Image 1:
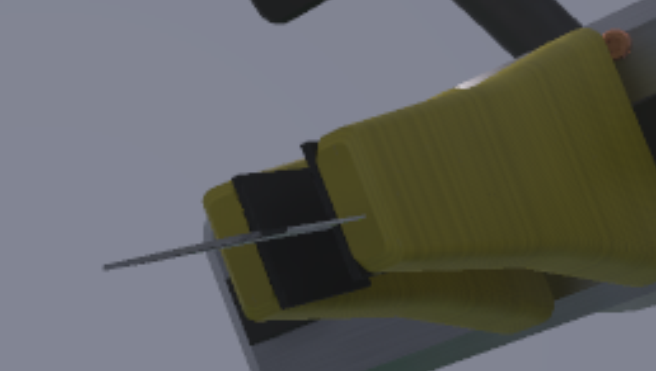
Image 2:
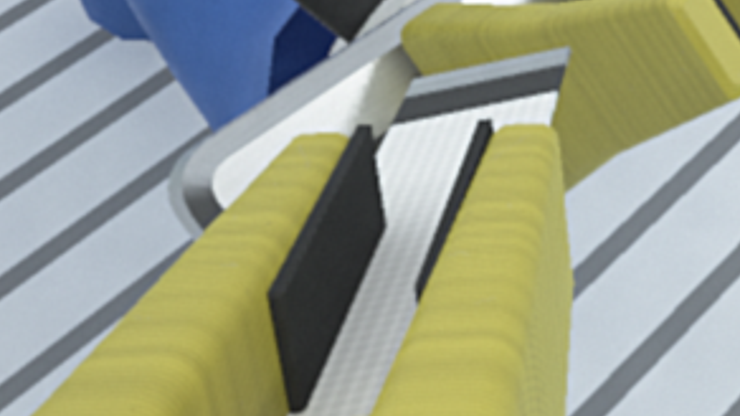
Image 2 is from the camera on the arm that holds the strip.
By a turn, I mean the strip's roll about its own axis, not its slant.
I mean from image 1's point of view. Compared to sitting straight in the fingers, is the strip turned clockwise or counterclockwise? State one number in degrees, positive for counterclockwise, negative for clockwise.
-10.4
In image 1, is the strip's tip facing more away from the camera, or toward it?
toward
